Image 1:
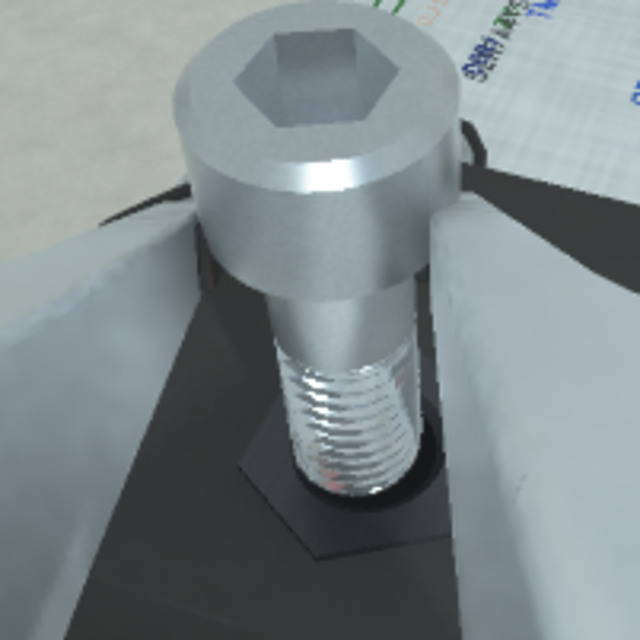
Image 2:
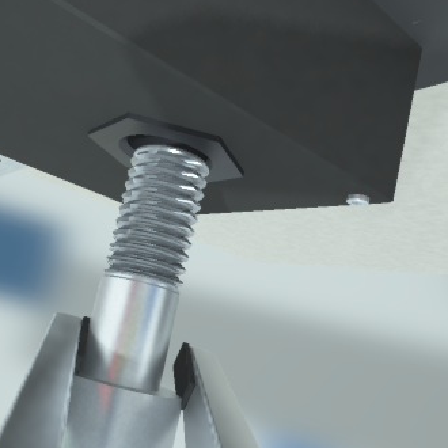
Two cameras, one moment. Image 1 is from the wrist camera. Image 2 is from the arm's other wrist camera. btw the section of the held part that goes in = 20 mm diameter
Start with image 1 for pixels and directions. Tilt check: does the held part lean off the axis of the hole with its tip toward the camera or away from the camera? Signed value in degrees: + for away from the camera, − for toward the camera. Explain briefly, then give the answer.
If it were straight, the held part would be seen about 34° from end-on
It's seen about 31° from end-on
Its rear end leans 34 - 31 = 3° toward the camera, so its tip points away from the camera
Answer: 3

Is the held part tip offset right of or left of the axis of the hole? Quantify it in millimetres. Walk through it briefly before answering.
Tip at [358, 441], hole at [370, 443]
Gap along the axis ≈ 0.6 mm
Pushed straight in, it lands at [358, 443]
Its miss has a component of 11.7 px left
Scale that way ≈ 6.46 px/mm
Offset = 11.7 / 6.46 = 1.8 mm
Answer: Left, 1.8 mm

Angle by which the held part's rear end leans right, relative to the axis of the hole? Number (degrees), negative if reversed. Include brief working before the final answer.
Tip at [358, 441]
50 mm back along its center line: [334, 227]
If it were straight, that would be at [338, 213]
The difference has a component of 5.4 px left
At about 8.13 px/mm, that's 5.4 / 8.13 = 0.7 mm
Its rear end leans asin(0.7 / 50) = 1° that way, so its tip points right
Answer: -1
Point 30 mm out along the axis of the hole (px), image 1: [361, 319]
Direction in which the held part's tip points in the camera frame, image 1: [-0.04, 0.69, 0.72]
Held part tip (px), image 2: [171, 160]
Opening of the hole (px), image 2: [165, 156]
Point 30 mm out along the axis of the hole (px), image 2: [134, 271]
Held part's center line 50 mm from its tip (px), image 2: [123, 358]
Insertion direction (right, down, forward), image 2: [0.26, -0.96, 0.14]
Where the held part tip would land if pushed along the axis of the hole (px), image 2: [171, 158]

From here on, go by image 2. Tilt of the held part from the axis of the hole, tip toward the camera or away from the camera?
Away
